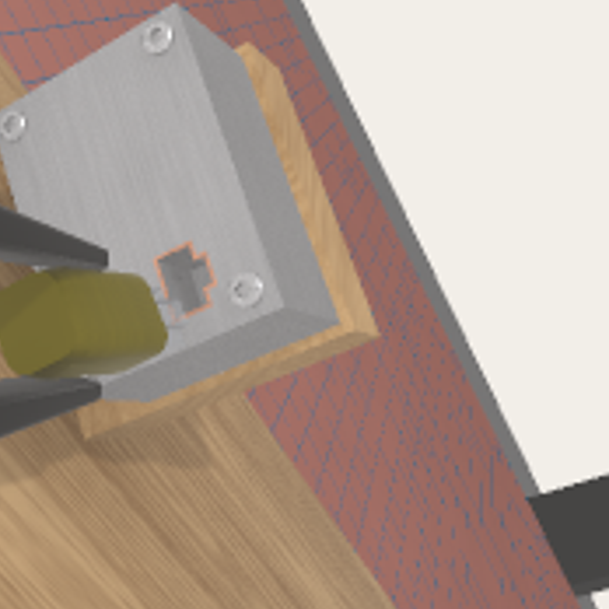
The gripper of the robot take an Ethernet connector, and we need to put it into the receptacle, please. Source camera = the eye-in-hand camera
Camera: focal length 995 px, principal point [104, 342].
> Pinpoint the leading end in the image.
[159, 324]
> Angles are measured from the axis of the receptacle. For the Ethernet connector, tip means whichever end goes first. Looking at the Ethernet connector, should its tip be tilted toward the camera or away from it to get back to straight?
toward
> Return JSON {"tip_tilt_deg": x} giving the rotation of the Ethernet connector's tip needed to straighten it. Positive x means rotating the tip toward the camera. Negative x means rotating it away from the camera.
{"tip_tilt_deg": 4}
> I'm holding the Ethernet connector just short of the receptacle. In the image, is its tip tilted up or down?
Up
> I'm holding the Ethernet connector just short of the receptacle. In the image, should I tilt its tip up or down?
Down
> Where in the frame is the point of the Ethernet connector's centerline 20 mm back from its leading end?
[111, 323]
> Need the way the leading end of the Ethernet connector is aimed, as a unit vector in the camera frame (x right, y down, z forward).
[0.46, -0.01, 0.89]
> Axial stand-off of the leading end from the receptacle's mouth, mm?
5.2 mm
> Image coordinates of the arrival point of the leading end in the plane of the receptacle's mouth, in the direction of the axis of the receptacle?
[172, 326]
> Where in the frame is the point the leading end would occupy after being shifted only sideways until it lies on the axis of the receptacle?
[170, 278]
